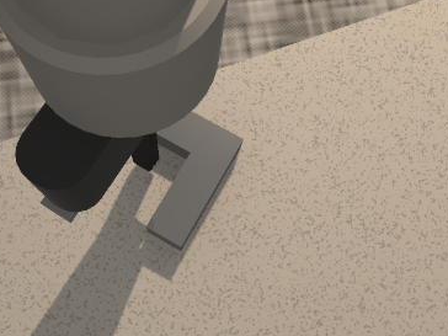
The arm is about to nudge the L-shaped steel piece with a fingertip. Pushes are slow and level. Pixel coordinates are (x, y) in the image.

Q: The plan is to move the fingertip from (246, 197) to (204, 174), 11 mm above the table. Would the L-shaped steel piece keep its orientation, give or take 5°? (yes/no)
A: yes
